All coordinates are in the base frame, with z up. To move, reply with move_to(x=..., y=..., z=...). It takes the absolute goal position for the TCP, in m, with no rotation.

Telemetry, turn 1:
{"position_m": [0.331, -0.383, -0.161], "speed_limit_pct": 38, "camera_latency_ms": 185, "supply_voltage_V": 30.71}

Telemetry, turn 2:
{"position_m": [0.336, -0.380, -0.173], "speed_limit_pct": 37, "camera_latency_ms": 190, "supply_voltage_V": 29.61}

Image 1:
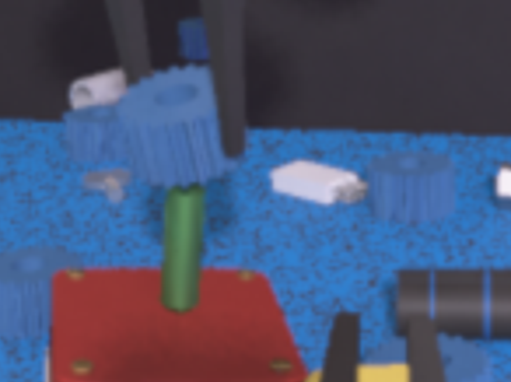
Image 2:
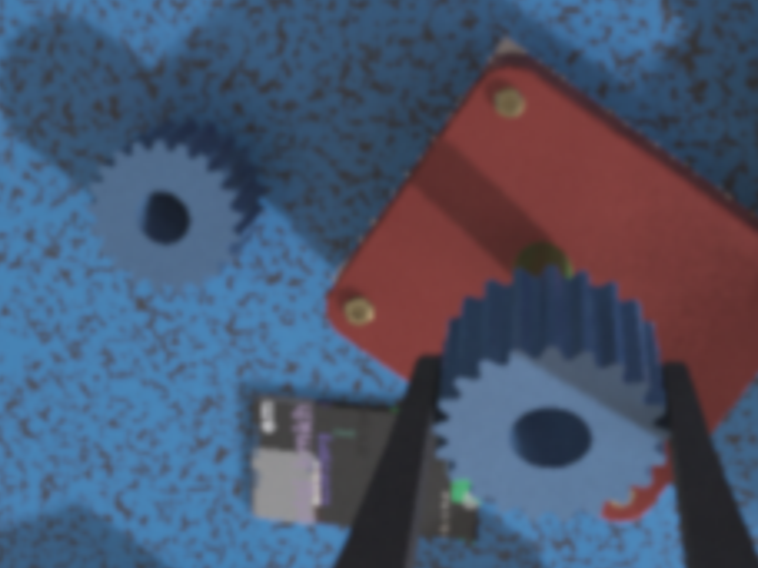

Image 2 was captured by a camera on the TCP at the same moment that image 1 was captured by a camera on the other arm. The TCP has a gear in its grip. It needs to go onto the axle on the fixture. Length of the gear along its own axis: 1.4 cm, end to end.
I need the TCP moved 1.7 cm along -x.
move_to(x=0.319, y=-0.380, z=-0.173)
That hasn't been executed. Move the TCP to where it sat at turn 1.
move_to(x=0.331, y=-0.383, z=-0.161)
